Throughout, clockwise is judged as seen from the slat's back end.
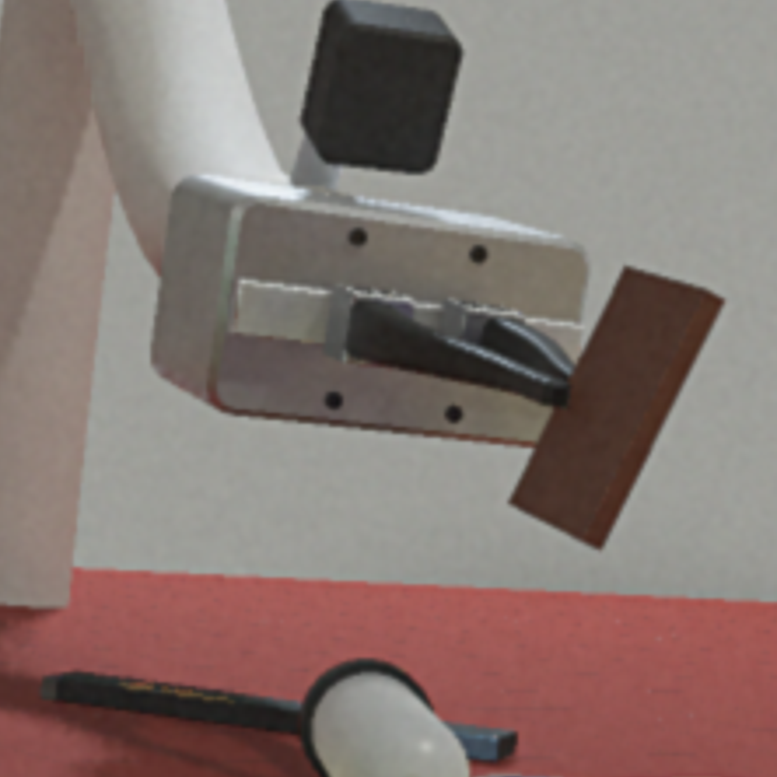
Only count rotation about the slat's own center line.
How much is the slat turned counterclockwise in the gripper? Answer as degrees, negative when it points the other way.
+18.8
